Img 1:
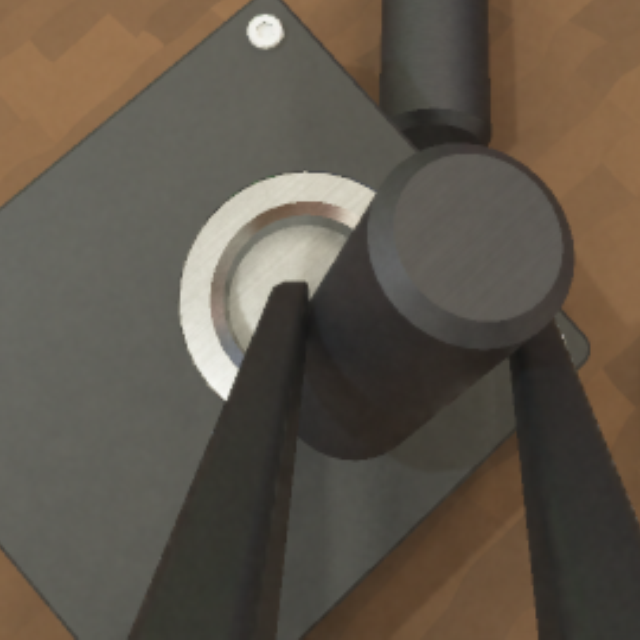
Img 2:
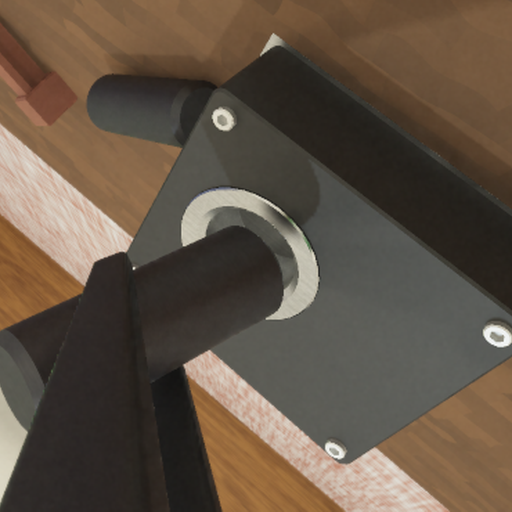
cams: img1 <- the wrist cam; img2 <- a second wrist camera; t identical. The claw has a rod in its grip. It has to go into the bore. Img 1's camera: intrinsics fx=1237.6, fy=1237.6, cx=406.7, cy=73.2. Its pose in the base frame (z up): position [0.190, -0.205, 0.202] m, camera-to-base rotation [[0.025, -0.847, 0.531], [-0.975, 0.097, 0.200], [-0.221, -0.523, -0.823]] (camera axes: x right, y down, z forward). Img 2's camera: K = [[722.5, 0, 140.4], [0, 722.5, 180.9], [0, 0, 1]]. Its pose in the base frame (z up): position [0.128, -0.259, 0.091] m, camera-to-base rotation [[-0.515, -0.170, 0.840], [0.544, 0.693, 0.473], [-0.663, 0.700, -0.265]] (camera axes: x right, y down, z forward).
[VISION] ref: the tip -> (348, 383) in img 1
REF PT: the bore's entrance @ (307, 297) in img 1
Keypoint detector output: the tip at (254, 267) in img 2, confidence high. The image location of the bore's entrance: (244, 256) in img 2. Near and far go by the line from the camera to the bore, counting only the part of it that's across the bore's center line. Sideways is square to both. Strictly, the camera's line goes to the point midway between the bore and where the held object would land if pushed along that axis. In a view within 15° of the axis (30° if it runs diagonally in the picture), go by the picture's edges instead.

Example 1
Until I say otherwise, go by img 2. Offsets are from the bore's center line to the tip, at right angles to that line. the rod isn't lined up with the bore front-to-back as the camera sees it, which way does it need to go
back, away from the camera

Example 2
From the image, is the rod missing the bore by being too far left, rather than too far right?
No

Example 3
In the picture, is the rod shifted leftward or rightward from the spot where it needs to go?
It's shifted rightward.

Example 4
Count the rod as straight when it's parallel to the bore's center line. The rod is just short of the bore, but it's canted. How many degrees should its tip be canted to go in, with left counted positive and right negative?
+17°

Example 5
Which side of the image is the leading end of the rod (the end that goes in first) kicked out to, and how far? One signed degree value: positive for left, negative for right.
-17°
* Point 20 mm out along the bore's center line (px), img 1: (309, 291)
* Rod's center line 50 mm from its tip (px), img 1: (456, 260)
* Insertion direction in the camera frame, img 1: [-0.09, 0.21, 0.97]
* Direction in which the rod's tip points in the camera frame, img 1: [-0.25, 0.46, 0.85]
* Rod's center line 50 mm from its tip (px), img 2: (50, 371)
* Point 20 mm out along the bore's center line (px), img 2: (200, 306)
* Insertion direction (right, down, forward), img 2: [0.58, -0.47, 0.66]
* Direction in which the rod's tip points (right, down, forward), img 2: [0.81, -0.31, 0.50]
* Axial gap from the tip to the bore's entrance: 12.2 mm
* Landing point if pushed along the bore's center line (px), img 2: (281, 237)
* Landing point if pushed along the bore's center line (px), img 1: (344, 381)

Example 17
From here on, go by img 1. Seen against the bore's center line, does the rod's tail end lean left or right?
Right

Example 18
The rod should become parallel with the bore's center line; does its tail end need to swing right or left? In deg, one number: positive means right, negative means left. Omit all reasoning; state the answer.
-10
